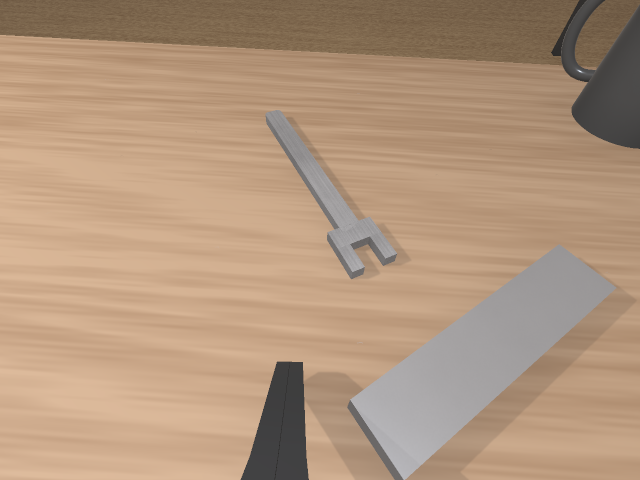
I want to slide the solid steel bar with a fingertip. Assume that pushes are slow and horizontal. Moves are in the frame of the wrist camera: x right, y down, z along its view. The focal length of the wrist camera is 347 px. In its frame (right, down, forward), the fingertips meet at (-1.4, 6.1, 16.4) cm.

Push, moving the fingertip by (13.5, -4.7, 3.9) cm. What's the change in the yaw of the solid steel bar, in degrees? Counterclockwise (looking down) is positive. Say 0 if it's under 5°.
0
